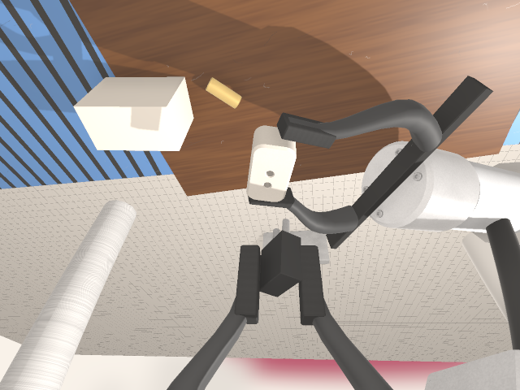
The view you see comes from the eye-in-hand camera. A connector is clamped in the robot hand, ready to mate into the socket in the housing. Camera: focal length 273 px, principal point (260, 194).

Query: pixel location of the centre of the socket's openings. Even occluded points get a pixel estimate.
(268, 180)
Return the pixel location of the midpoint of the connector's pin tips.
(281, 225)
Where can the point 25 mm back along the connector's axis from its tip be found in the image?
(279, 277)
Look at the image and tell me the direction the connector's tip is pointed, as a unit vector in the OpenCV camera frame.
[0.08, -0.70, 0.71]
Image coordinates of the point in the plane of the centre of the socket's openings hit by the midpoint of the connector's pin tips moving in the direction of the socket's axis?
(281, 185)
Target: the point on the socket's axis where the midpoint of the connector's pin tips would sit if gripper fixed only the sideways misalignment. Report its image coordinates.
(266, 220)
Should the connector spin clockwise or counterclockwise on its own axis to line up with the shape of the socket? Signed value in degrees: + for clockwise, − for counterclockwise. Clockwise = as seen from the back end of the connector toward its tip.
-21.0
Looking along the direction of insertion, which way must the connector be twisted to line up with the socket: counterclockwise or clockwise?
counterclockwise
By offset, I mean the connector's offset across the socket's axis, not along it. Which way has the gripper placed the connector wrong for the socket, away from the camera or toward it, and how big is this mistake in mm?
Away from the camera, 3.3 mm.
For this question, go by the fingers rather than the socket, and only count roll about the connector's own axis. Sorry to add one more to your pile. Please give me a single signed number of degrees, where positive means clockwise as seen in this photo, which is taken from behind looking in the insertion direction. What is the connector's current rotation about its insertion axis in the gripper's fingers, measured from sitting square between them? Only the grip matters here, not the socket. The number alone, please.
31.2
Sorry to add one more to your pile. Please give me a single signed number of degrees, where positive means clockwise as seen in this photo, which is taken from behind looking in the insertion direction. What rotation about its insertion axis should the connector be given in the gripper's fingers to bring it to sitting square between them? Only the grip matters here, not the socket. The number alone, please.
-31.2
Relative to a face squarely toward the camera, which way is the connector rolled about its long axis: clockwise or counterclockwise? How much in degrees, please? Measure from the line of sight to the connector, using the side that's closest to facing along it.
clockwise, 30.3 degrees
